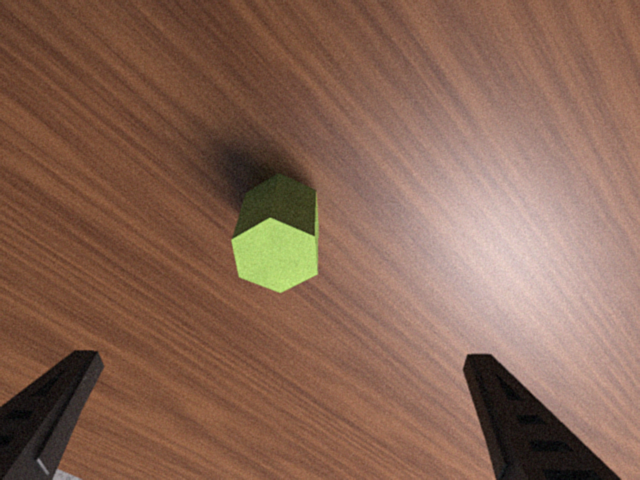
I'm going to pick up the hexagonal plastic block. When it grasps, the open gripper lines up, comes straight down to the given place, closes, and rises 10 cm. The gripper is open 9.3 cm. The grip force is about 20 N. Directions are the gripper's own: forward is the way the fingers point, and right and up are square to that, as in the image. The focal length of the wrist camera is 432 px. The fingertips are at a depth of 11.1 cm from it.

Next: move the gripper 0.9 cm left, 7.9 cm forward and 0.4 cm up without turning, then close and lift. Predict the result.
It slips out as the fingers close.

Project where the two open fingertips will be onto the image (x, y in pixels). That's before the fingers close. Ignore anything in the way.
[161, 194] and [392, 195]

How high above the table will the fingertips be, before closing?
2.3 cm

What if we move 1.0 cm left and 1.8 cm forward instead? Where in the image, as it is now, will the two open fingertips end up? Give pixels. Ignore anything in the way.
[92, 309] and [412, 311]

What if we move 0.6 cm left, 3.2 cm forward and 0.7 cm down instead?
[129, 294] and [414, 296]
